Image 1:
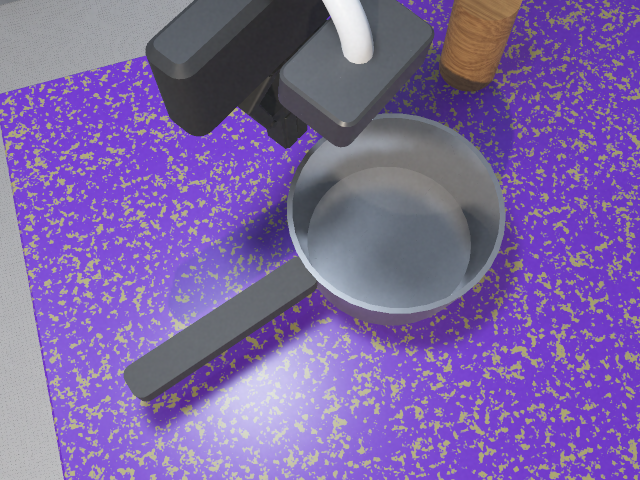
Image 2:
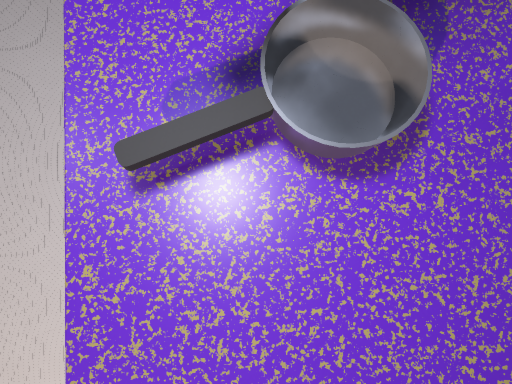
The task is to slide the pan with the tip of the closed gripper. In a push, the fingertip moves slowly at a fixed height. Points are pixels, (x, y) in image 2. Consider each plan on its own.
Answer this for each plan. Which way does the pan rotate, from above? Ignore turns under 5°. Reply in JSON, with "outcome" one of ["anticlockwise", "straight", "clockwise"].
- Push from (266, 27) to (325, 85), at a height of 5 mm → {"outcome": "clockwise"}
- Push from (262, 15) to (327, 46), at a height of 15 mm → {"outcome": "clockwise"}
